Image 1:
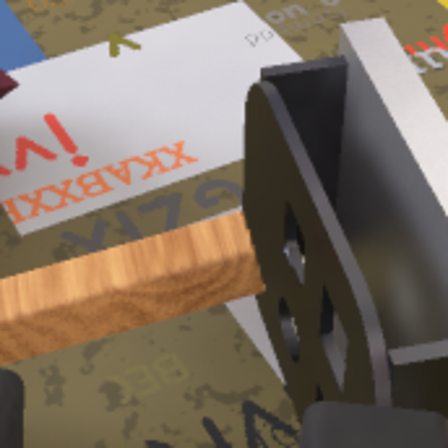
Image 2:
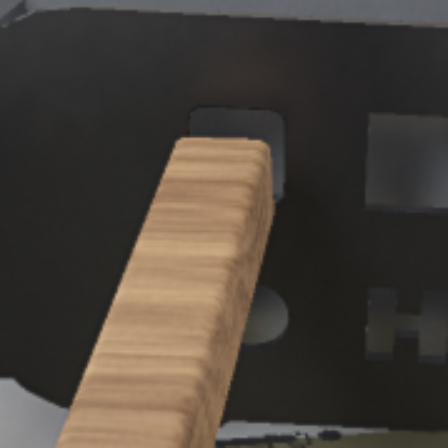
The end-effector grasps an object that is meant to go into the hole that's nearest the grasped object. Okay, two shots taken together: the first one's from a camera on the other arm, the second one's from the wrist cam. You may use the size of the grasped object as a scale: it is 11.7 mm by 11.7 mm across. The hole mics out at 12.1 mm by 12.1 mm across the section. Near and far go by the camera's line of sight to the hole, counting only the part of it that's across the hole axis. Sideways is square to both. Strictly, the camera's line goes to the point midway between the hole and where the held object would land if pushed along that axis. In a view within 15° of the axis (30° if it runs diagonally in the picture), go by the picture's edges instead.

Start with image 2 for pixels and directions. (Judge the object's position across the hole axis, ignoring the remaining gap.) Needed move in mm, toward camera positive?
1 mm
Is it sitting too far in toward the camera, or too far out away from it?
Too far out away from it
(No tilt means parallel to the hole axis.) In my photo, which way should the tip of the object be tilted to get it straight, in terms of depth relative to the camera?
Away from the camera
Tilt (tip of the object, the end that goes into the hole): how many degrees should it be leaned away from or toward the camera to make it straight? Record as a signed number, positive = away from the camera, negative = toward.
12°
